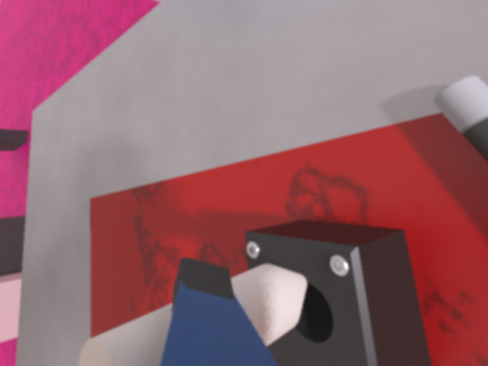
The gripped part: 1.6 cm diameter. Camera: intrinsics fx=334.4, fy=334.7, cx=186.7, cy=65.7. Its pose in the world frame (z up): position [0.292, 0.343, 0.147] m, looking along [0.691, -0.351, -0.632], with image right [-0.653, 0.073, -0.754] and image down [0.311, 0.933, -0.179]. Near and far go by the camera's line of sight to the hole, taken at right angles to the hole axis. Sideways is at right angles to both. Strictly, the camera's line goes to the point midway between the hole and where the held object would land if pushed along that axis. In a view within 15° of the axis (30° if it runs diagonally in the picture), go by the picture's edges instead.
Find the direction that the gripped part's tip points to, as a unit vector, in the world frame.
[0.01, -0.05, -1.00]
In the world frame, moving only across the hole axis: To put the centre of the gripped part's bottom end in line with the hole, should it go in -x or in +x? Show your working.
Move down in the image ≈ 7.6 mm, along [-0.42, 0.91, 0.00]
Move away from the camera ≈ 8.3 mm, along [0.91, 0.42, 0.00]
x: 7.6 × -0.42 + 8.3 × 0.91 = 4.4 mm
Answer: +x
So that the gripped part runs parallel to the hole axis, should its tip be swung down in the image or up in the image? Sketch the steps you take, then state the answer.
Tip at (300, 281)
50 mm back along its center line: (178, 349)
If it were straight, that would be at (176, 333)
The difference has a component of 14.9 px down in the image
At about 5.87 px/mm, that's 14.9 / 5.87 = 2.5 mm
Its tail end leans asin(2.5 / 50) = 3° that way, so its tip points up in the image
Answer: Down
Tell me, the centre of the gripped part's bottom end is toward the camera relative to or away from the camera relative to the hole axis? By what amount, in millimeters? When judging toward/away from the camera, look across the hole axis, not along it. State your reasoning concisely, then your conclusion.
Tip at (300, 281), hole at (308, 311)
Gap along the axis ≈ 8.2 mm
Pushed straight in, it lands at (314, 275)
Its miss has a component of 21.0 px toward the camera
Scale that way ≈ 2.51 px/mm
Offset = 21.0 / 2.51 = 8.4 mm
Answer: Toward, 8.4 mm
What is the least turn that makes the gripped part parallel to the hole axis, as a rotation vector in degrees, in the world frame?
[3, 1, 0]
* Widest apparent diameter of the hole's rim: 66 px
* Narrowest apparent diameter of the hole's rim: 41 px
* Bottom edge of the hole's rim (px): (323, 342)
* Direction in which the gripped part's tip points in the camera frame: [0.74, 0.13, 0.66]
